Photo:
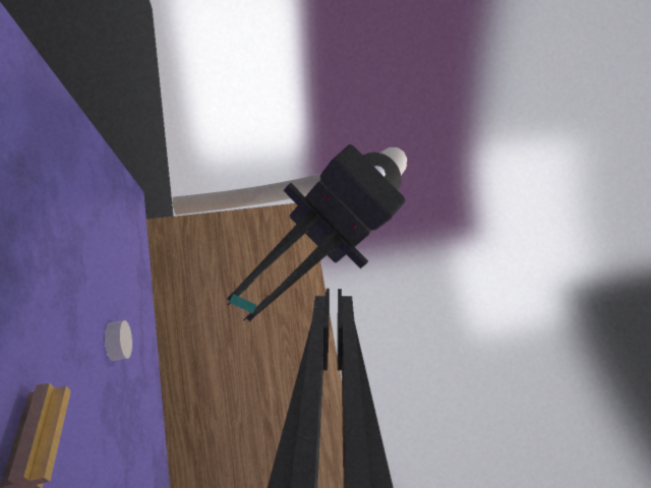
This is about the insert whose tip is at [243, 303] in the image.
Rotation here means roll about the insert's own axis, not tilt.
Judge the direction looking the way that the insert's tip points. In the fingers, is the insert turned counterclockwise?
no
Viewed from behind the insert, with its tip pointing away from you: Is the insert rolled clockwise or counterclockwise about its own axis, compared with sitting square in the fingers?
clockwise
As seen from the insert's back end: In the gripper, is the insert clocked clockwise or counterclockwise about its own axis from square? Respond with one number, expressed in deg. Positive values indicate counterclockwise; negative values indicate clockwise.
-20
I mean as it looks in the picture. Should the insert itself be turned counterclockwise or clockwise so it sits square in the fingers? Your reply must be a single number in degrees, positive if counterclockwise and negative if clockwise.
-20
